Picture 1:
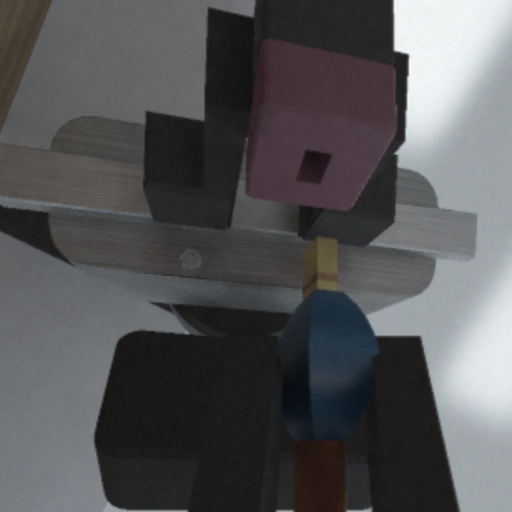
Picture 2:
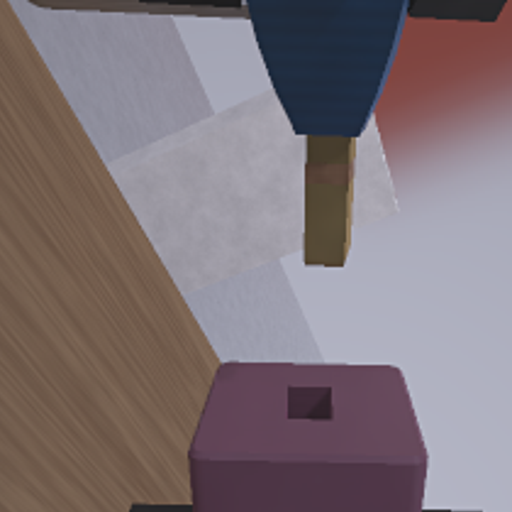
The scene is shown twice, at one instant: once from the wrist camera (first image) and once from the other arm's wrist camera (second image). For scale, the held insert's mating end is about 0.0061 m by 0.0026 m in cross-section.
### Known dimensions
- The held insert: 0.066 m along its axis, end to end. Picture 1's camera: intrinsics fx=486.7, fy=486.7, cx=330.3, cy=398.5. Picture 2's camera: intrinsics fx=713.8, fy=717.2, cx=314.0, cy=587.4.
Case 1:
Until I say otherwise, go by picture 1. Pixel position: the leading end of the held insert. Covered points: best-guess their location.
x=319, y=247
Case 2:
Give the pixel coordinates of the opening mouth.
x=313, y=168
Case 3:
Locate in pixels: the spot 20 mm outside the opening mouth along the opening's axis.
x=312, y=314
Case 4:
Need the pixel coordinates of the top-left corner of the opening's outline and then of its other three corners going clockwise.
x=305, y=149, x=332, y=154, x=319, y=184, x=295, y=180
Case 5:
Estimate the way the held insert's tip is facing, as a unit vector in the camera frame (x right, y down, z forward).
[0.00, -0.99, 0.12]
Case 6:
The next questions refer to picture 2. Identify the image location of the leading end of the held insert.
x=328, y=257
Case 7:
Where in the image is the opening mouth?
x=309, y=402
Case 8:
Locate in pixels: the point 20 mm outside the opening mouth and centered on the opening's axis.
x=315, y=85
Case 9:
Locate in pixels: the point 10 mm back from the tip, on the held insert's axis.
x=334, y=75
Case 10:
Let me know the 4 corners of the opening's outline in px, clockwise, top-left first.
x=288, y=386, x=331, y=387, x=332, y=420, x=285, y=418
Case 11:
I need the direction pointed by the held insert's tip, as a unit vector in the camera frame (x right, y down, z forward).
[-0.03, 0.81, 0.58]
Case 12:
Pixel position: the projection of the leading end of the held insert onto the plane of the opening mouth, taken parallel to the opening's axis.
x=323, y=406
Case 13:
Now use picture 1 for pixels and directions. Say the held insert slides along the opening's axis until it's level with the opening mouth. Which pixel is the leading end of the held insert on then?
x=319, y=173
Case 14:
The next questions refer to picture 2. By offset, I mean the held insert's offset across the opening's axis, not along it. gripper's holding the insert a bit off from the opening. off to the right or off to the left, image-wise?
to the right
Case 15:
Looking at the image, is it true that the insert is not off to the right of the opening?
No
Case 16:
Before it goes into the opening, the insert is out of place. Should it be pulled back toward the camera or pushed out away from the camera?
Pushed out
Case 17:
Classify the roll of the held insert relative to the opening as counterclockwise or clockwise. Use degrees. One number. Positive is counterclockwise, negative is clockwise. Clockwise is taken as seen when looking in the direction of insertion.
-6
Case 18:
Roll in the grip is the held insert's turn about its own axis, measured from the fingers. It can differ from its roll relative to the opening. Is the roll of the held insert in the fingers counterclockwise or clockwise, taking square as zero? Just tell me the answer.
Clockwise
